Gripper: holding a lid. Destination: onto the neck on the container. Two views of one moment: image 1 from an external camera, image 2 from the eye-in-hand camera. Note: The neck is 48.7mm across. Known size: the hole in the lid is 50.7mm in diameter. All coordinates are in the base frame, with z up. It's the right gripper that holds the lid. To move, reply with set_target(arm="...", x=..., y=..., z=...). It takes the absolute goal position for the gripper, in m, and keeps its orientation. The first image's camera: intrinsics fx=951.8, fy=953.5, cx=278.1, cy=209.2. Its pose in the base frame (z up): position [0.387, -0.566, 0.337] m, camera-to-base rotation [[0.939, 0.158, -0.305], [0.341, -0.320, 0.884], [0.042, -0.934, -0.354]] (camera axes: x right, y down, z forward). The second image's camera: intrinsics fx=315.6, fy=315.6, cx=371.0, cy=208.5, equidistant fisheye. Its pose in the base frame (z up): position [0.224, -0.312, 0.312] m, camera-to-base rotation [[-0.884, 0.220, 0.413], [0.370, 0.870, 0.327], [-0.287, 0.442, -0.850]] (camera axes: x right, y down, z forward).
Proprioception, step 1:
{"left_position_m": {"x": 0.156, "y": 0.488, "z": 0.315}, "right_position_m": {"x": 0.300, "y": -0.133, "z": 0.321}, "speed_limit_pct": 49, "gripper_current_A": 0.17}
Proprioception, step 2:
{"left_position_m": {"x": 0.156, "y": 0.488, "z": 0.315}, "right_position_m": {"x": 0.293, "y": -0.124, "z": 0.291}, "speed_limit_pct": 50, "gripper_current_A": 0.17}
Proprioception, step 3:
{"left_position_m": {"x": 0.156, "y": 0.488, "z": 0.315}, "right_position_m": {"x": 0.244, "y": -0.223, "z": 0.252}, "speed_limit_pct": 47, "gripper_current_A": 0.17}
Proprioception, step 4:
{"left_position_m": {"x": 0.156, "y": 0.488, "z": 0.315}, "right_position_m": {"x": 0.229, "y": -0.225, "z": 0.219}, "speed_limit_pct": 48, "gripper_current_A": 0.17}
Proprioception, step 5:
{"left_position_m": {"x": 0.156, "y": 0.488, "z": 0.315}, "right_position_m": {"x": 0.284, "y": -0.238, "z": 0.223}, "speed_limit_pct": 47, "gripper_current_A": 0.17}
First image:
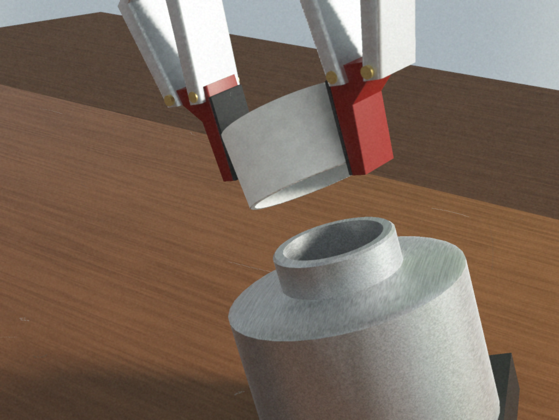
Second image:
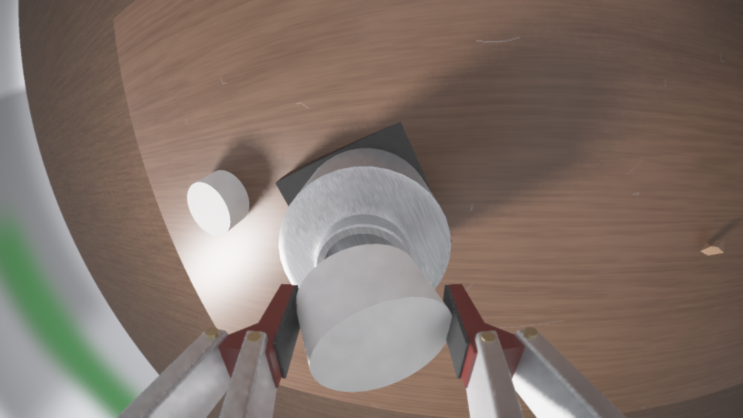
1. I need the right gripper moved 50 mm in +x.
set_target(arm="right", x=0.334, y=-0.238, z=0.223)

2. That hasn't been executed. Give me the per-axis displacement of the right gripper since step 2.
{"x": -0.009, "y": -0.114, "z": -0.068}
